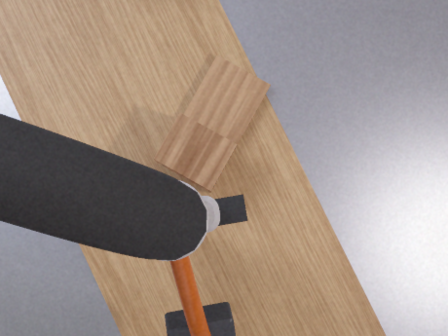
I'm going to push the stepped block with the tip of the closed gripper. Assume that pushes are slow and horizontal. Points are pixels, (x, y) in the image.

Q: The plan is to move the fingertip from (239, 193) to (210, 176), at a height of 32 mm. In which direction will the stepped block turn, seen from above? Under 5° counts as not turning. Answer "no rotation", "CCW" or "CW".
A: CW

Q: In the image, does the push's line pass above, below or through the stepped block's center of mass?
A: Below it

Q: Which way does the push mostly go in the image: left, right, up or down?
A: left
